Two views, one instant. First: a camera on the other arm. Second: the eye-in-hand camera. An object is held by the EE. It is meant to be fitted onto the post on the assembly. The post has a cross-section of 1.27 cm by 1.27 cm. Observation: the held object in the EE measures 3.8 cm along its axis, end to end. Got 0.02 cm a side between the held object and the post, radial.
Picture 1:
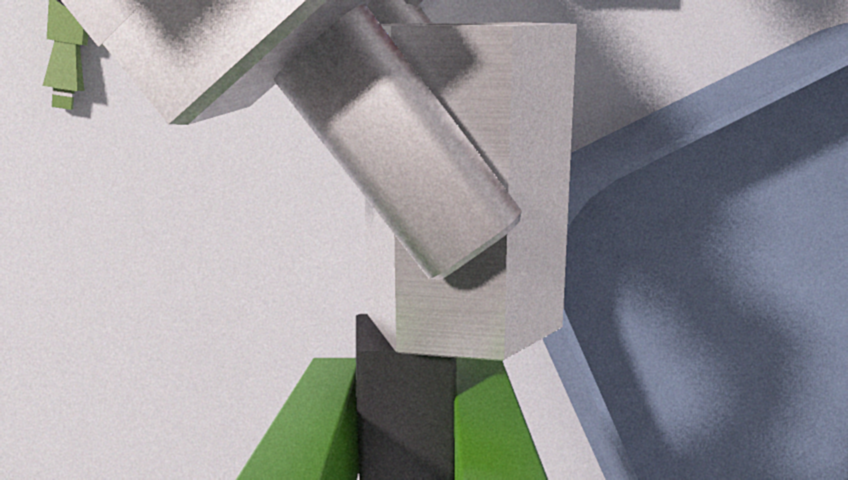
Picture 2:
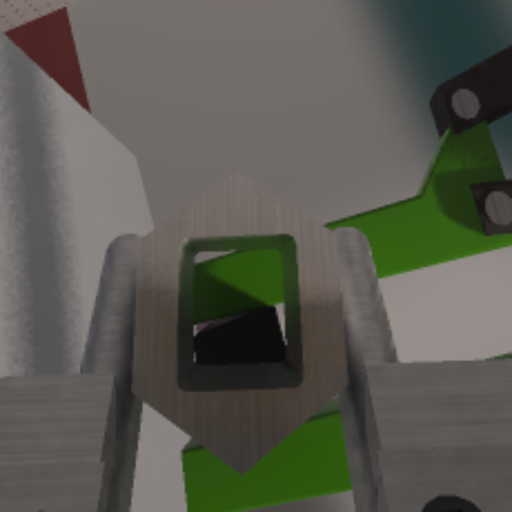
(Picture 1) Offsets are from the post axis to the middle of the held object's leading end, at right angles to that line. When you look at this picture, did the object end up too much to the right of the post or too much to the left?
right
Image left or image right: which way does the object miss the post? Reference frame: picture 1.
Image right
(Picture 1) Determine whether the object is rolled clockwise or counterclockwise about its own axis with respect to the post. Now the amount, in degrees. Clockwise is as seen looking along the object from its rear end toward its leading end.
clockwise, 16°
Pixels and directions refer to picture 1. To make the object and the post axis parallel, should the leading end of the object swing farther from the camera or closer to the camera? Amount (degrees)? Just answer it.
0°
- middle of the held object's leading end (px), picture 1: (462, 322)
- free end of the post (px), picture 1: (403, 329)
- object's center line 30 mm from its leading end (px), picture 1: (464, 89)
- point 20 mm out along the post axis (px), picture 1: (402, 180)
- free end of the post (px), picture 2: (245, 374)
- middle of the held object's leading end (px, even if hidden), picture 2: (238, 305)
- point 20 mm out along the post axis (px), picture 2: (247, 387)
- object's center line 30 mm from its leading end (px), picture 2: (239, 308)
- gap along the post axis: 1.3 mm
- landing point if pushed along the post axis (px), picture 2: (238, 305)
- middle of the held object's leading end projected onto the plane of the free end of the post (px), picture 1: (462, 331)
